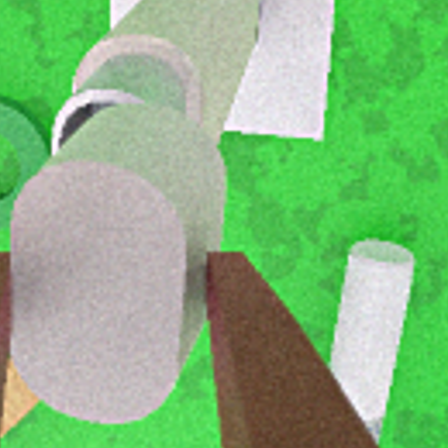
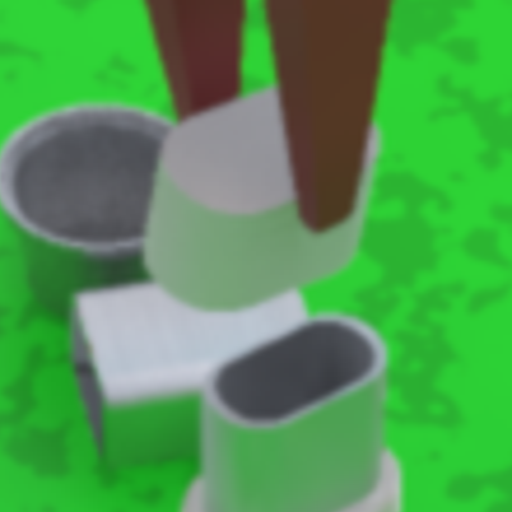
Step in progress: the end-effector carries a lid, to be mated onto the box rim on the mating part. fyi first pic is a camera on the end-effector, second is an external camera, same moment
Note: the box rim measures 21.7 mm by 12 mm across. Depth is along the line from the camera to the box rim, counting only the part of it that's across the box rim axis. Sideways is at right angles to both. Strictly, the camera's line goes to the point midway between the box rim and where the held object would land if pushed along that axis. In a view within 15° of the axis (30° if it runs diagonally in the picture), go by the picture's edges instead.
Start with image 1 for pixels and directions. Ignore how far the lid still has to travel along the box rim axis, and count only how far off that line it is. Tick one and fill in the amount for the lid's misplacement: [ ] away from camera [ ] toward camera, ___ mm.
Toward camera, 4 mm
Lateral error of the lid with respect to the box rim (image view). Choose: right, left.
Right
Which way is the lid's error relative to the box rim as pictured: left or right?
Right
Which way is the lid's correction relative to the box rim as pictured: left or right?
Left
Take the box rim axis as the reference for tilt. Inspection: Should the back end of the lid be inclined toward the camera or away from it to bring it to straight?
The back end should be inclined 7° toward the camera.
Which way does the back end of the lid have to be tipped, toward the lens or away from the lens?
Toward the lens
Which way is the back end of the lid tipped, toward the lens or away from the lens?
Away from the lens
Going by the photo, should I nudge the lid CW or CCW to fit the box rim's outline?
Nudge it 2° CCW.
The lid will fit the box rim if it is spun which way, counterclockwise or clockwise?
counterclockwise
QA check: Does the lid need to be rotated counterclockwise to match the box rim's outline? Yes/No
Yes
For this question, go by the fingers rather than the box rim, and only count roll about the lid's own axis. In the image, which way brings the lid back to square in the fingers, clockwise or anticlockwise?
anticlockwise
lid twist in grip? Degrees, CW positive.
+3°
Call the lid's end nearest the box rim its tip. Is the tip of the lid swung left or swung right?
It's swung right.
